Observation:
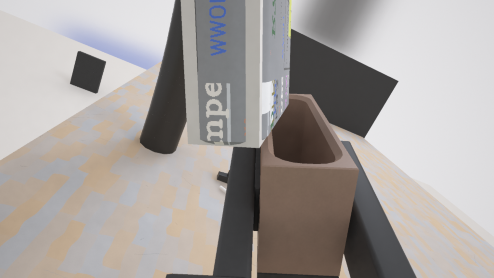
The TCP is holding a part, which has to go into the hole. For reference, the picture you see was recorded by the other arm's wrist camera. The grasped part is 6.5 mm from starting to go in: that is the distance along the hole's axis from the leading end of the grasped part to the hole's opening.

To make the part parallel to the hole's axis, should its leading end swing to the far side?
yes
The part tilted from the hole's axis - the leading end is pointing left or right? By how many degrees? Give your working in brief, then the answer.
Leading end at (254, 118)
30 mm back along its center line: (254, 30)
If it were straight, that would be at (257, 30)
The difference has a component of 3.8 px left
At about 3.0 px/mm, that's 3.8 / 3.0 = 1.3 mm
Its tail end leans asin(1.3 / 30) = 2° that way, so its leading end points right
=> right, 2°
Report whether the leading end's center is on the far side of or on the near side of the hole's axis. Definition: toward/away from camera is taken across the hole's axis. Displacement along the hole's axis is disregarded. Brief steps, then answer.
Leading end at (254, 118), hole at (294, 118)
Gap along the axis ≈ 6.5 mm
Pushed straight in, it lands at (253, 134)
Its miss has a component of 18.8 px to the near side
Scale that way ≈ 0.84 px/mm
Offset = 18.8 / 0.84 = 22.4 mm
=> near side
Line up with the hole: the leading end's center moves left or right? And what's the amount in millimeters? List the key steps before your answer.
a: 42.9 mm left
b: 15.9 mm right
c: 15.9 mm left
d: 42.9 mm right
Leading end at (254, 118), hole at (294, 118)
Gap along the axis ≈ 6.5 mm
Pushed straight in, it lands at (253, 134)
Its miss has a component of 39.7 px left
Scale that way ≈ 2.49 px/mm
Offset = 39.7 / 2.49 = 15.9 mm
=> b
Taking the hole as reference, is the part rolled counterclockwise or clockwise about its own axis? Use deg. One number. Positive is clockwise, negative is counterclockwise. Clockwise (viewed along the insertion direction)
+10
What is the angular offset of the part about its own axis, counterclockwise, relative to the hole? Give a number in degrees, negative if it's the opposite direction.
-10
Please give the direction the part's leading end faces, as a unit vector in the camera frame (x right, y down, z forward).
[0.00, 0.97, 0.23]
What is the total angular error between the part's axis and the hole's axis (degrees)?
9°
